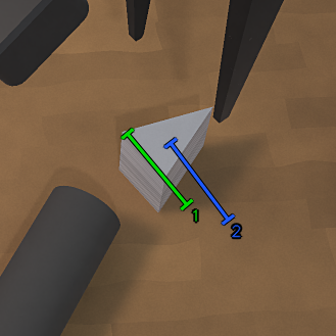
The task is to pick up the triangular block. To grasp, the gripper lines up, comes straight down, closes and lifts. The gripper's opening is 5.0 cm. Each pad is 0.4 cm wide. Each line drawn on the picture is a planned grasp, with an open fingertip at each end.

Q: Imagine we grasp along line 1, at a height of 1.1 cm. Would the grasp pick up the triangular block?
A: Yes.
